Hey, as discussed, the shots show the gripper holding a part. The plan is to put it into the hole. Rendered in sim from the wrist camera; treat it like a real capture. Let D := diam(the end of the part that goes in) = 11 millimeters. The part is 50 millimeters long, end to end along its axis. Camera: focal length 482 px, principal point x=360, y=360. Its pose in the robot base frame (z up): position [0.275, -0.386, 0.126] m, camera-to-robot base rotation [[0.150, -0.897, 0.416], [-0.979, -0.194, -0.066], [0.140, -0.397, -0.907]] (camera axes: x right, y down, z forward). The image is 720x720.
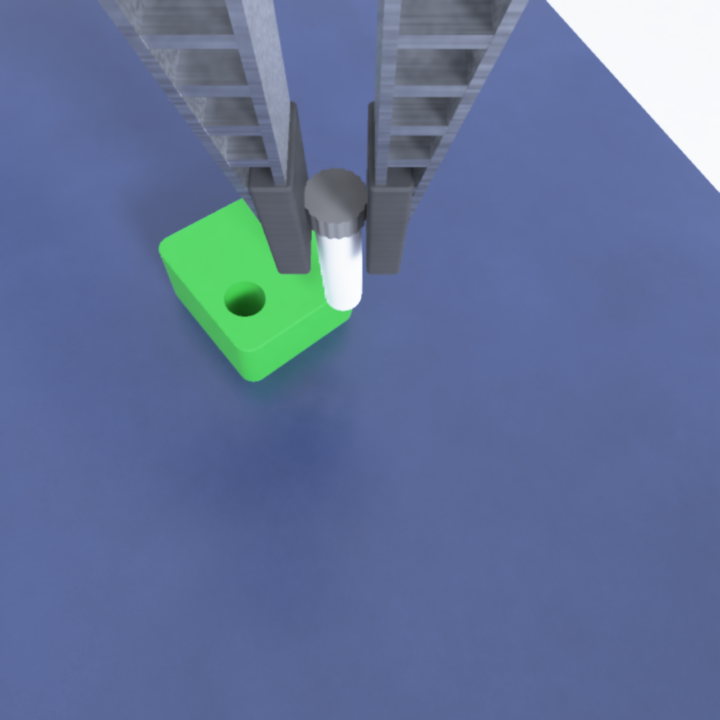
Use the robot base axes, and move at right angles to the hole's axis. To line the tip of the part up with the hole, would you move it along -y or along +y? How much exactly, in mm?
+y, 30.4 mm
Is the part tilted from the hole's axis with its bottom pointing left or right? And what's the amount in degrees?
right, 8.2°
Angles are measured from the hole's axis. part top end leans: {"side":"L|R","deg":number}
{"side":"L","deg":8.2}
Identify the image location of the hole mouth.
x=245, y=298
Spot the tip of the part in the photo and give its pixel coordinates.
x=343, y=295
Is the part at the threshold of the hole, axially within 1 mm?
no
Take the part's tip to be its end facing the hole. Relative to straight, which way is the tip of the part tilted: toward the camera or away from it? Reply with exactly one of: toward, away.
away
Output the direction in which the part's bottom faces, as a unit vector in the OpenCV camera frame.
[0.00, 0.29, 0.96]
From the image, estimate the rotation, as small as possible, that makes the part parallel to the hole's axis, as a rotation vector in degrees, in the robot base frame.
[7, 8, 0]
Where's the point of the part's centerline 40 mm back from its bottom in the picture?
x=337, y=221
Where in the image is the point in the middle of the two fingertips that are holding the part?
x=339, y=238
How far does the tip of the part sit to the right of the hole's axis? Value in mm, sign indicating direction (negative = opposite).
30.4
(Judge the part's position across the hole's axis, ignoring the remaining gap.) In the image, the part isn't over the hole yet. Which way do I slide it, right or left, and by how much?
Left, 30.4 mm
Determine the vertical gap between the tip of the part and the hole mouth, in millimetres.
9.8 mm
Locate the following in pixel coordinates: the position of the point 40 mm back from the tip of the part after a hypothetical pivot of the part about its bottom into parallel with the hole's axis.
x=362, y=205
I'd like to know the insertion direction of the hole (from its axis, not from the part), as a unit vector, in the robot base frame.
[0.00, 0.00, -1.00]
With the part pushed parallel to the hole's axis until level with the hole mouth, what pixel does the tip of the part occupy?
x=340, y=310
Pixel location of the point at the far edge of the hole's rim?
x=246, y=281
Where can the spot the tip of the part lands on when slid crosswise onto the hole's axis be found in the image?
x=242, y=282
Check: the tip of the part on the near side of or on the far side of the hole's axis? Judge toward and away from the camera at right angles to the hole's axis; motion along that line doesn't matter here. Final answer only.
near side
